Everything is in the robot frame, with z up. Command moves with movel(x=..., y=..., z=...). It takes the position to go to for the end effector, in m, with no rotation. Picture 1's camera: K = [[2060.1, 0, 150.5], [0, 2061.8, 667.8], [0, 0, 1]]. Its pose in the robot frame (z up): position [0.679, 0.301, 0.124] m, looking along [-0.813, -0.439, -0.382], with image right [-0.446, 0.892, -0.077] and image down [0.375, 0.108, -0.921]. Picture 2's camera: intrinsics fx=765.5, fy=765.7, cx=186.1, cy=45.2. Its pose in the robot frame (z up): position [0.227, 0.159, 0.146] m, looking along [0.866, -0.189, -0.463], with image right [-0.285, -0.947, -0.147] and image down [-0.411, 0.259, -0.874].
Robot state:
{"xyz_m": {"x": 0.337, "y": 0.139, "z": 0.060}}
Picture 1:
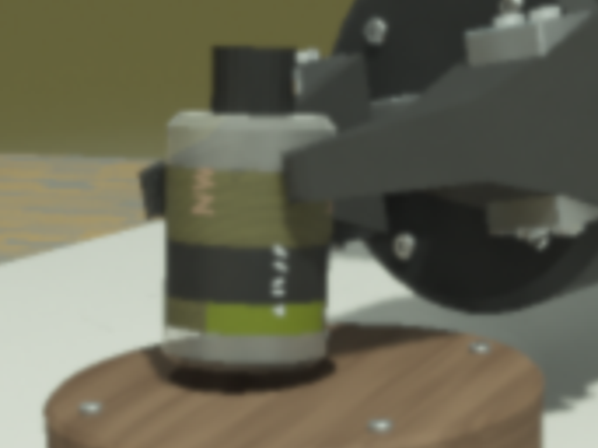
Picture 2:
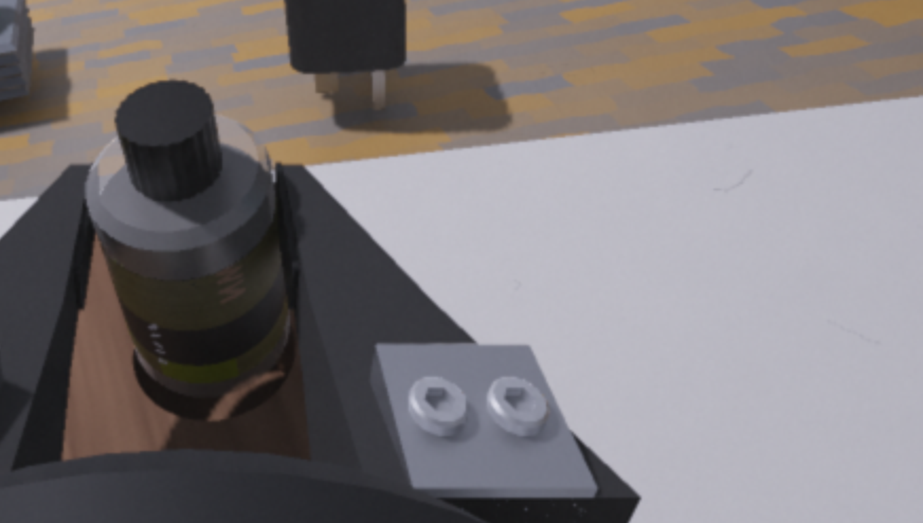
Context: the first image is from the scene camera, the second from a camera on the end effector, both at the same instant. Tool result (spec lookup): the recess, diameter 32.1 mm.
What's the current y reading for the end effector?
0.139 m
